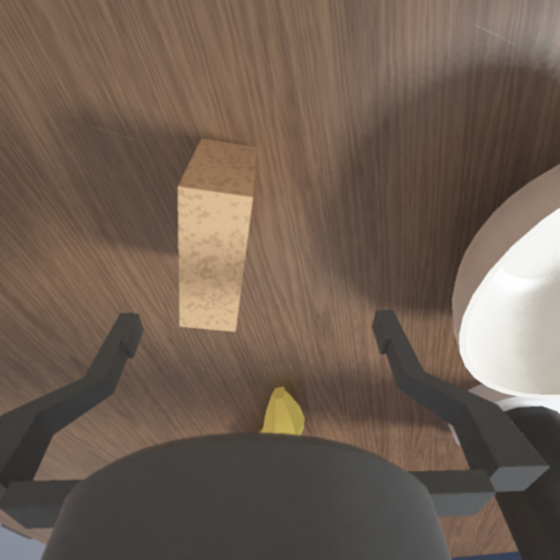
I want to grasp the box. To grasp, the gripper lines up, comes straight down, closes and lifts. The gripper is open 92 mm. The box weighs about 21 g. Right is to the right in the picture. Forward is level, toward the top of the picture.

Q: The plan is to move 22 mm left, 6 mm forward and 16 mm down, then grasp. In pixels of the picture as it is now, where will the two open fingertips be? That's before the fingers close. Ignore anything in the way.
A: [97, 284] and [316, 281]

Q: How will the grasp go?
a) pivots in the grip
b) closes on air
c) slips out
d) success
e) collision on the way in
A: d

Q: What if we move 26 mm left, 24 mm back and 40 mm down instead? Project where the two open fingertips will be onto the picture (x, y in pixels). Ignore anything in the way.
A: [124, 300] and [299, 298]

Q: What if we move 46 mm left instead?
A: [22, 323] and [257, 320]

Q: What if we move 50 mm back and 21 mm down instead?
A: [176, 359] and [348, 356]

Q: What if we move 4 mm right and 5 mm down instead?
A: [154, 311] and [378, 309]
